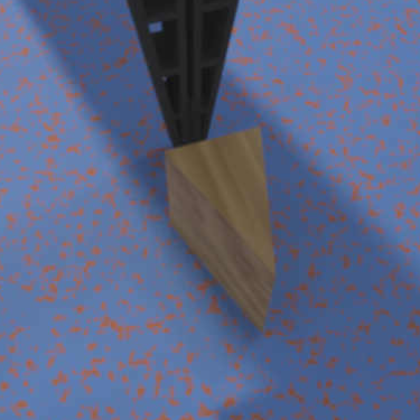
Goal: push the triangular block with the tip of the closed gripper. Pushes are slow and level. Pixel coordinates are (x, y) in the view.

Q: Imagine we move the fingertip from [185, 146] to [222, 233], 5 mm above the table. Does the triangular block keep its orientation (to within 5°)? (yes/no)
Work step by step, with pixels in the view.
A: In the view, it goes mostly down.
The center of mass is at [229, 218]. Projected to the push's height, it's at [227, 244].
The push's line passes through the center of mass.
Pushing down, through the center of mass, slides it with almost no turn.
Answer: yes
